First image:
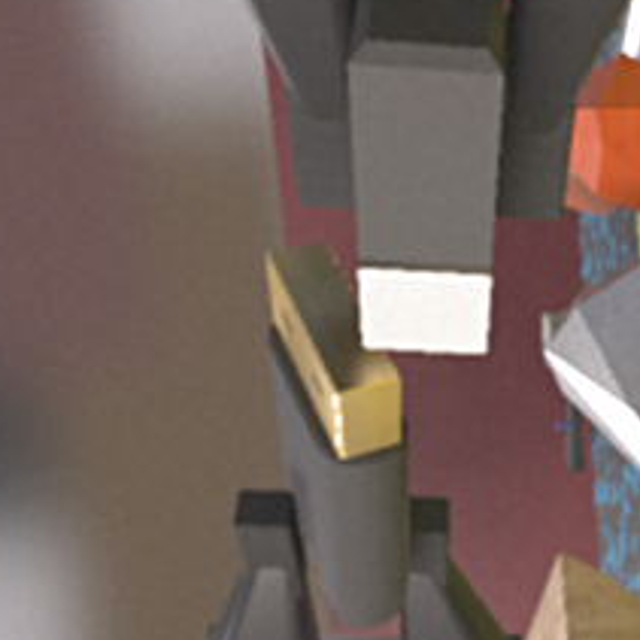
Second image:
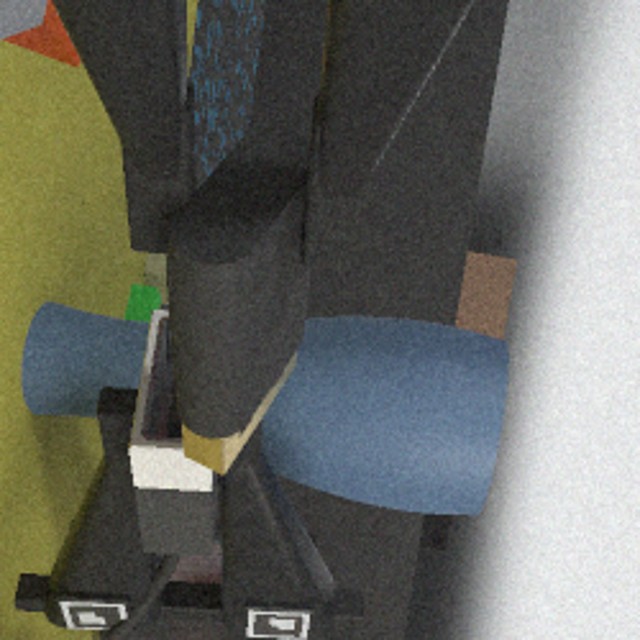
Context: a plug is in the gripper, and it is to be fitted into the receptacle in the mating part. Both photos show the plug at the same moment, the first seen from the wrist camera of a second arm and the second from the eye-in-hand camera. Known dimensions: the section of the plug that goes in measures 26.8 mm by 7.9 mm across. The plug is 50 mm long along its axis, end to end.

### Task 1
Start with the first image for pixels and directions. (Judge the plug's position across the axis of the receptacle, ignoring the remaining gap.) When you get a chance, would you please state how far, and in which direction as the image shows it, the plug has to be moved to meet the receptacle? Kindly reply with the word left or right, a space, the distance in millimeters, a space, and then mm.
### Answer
right 12.5 mm
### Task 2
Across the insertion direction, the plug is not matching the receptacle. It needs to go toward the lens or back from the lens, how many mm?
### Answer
Back from the lens, 7.2 mm.
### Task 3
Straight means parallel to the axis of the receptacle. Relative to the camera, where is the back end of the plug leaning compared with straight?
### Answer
Toward the camera
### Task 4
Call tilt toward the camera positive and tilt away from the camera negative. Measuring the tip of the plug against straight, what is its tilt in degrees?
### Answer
-4°
